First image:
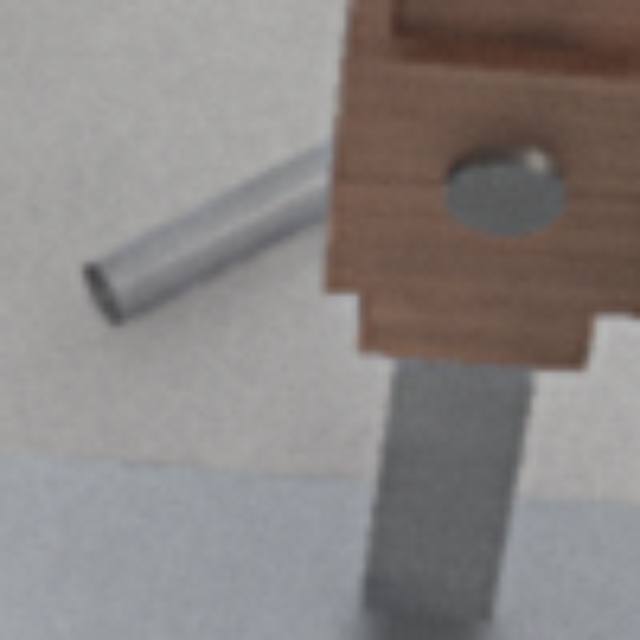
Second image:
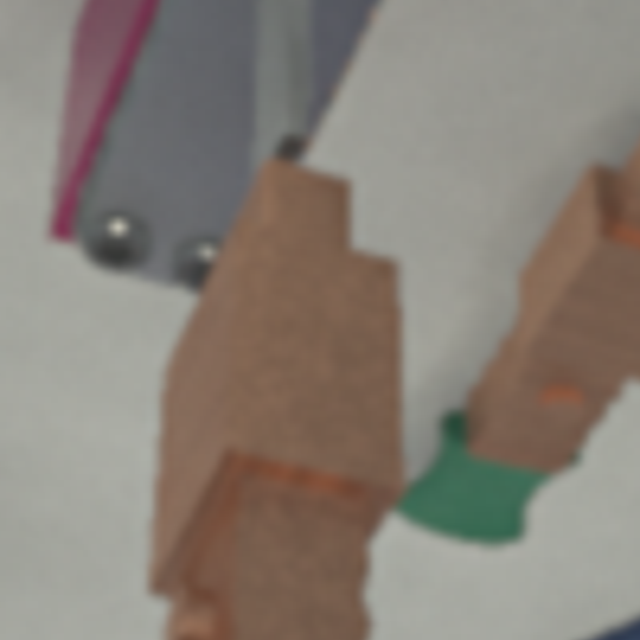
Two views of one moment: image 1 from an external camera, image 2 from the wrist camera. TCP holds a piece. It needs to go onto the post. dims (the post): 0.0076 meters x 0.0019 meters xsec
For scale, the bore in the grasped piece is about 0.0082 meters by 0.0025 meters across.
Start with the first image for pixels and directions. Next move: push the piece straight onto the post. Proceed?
Yes. It's lined up and straight, so slide it straight on.
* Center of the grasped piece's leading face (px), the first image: (474, 315)
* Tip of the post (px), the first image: (465, 367)
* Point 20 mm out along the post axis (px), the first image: (500, 147)
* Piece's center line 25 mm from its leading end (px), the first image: (520, 27)
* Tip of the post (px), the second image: (279, 170)
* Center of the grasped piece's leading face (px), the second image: (281, 221)
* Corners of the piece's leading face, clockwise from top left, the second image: (266, 153), (353, 176), (295, 286), (212, 264)
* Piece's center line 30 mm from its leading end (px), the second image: (271, 554)
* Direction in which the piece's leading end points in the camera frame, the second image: [0.01, -0.66, 0.75]
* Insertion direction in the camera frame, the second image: [0.01, -0.66, 0.75]
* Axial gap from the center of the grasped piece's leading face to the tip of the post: 5.3 mm
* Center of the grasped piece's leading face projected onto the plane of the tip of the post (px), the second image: (282, 171)
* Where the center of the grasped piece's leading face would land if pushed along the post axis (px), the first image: (465, 370)
